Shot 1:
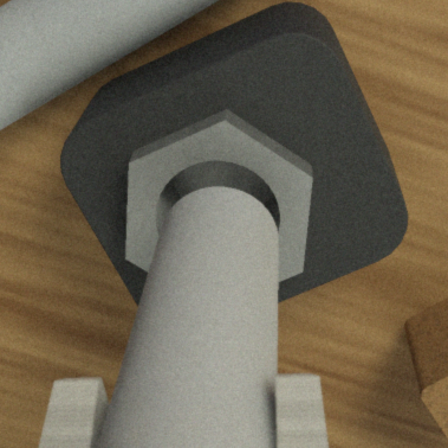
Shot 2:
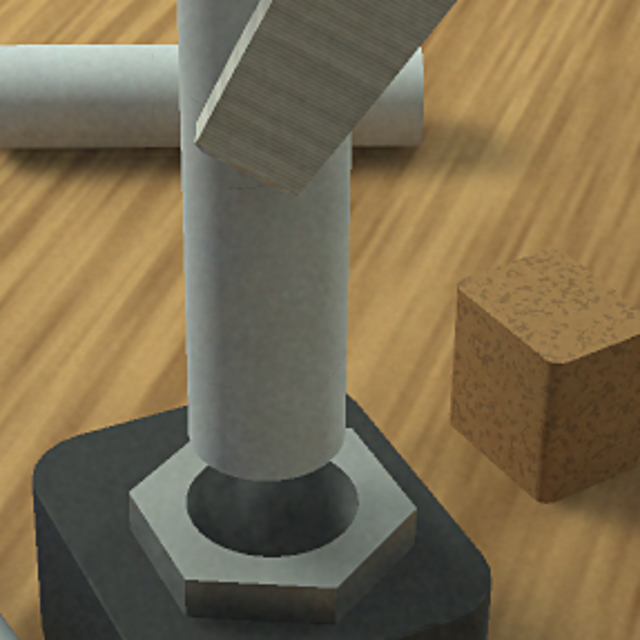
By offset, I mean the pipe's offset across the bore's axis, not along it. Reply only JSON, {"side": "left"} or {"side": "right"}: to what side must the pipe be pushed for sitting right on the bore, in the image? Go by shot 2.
{"side": "right"}
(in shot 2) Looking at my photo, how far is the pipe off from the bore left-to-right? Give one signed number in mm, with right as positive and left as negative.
-0.7 mm
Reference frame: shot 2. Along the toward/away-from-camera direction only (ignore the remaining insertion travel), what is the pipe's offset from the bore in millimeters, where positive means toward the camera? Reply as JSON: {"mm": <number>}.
{"mm": -1.0}
